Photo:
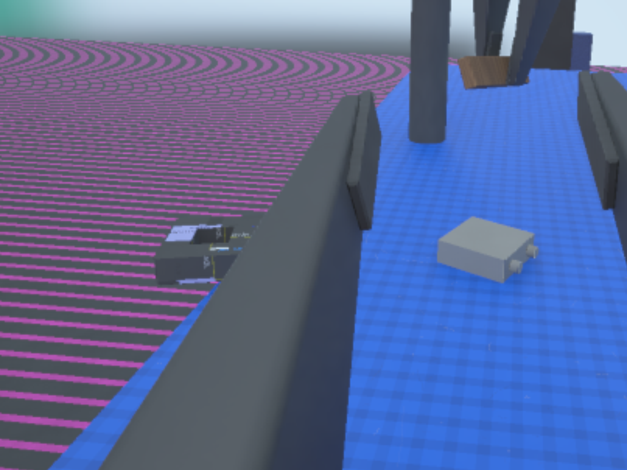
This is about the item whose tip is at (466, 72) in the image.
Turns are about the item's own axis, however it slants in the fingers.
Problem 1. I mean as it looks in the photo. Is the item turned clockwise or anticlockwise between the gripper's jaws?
anticlockwise
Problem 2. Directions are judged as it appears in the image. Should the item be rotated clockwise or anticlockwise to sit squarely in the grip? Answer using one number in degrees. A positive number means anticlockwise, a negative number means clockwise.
-29
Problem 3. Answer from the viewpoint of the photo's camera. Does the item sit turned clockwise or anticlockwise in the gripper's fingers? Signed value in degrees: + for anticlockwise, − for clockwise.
+29
